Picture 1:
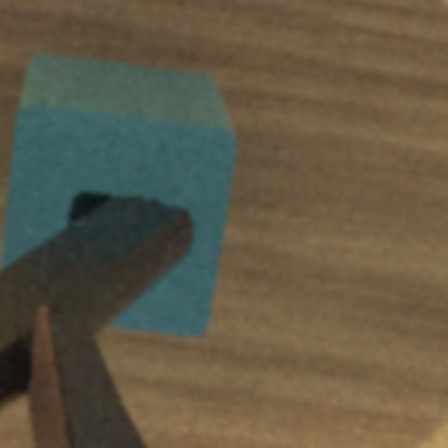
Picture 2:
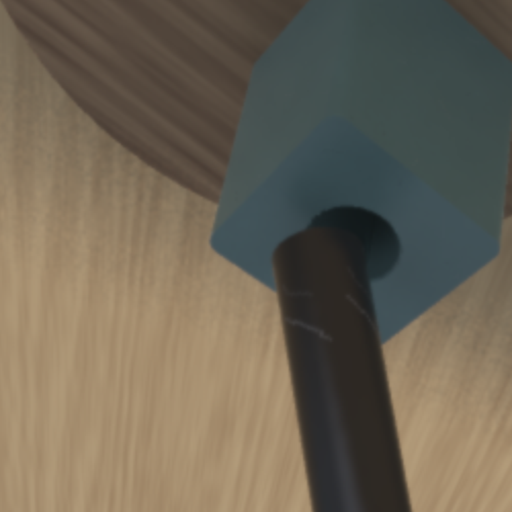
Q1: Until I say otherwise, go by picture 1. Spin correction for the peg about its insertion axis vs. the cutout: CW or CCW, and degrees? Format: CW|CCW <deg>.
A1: CW 3
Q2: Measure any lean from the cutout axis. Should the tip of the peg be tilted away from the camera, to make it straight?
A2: No
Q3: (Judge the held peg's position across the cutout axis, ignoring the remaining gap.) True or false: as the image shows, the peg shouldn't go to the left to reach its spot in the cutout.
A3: False
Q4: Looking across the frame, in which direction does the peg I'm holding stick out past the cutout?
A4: To the right.
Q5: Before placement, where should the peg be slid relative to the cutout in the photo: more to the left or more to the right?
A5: It should be slid more to the left.
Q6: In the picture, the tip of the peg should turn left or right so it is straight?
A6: left
